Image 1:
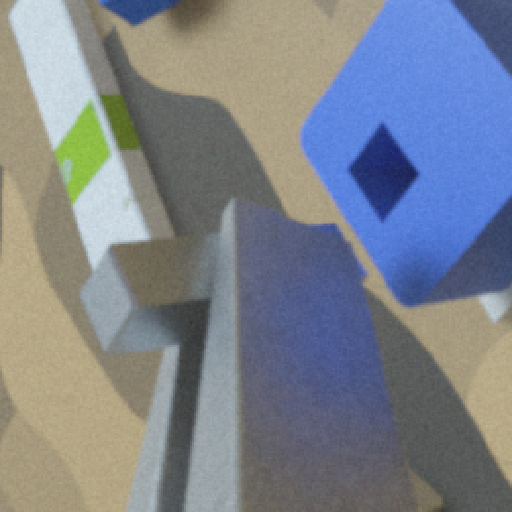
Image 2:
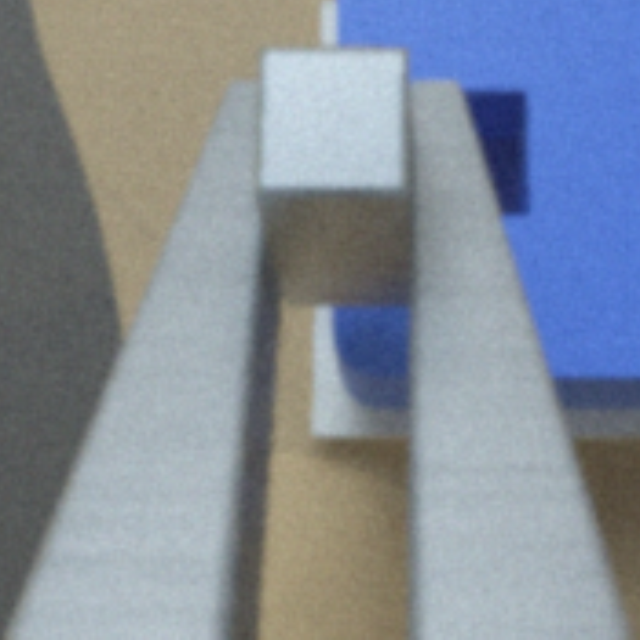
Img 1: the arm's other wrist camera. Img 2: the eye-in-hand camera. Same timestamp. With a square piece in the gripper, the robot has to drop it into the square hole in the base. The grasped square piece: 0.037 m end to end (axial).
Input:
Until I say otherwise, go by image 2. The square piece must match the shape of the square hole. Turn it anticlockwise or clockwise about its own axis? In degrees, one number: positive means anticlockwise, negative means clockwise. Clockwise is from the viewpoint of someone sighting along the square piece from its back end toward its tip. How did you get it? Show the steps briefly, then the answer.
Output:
Across its tip, its midline runs from x=295, y=246 to x=403, y=246
Matched to the square hole, that would run from x=295, y=246 to x=403, y=246
So it's rolled about 0°
=> 0

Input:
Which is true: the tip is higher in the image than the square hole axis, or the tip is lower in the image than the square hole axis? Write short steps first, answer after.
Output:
Tip at x=349, y=246, square hole at x=464, y=151
Gap along the axis ≈ 9.0 mm
Pushed straight in, it lands at x=352, y=269
Its miss has a component of 118.5 px toward the bottom of the picture
Scale that way ≈ 12.55 px/mm
Offset = 118.5 / 12.55 = 9.4 mm
=> Lower

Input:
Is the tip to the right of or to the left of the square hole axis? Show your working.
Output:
Tip at x=349, y=246, square hole at x=464, y=151
Gap along the axis ≈ 9.0 mm
Pushed straight in, it lands at x=352, y=269
Its miss has a component of 110.7 px to the left
Scale that way ≈ 12.58 px/mm
Offset = 110.7 / 12.58 = 8.8 mm
=> Left
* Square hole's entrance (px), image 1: x=382, y=172
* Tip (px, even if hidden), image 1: x=338, y=270
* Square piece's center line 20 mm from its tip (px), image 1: x=220, y=285
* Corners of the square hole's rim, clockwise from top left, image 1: x=382, y=120, x=420, y=174, x=382, y=223, x=347, y=169
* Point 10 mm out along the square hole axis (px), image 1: x=330, y=174
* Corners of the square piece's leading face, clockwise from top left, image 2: x=297, y=192, x=404, y=192, x=403, y=301, x=294, y=301
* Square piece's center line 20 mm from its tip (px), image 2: x=341, y=184
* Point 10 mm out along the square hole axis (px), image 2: x=467, y=119
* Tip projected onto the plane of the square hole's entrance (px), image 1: x=384, y=264
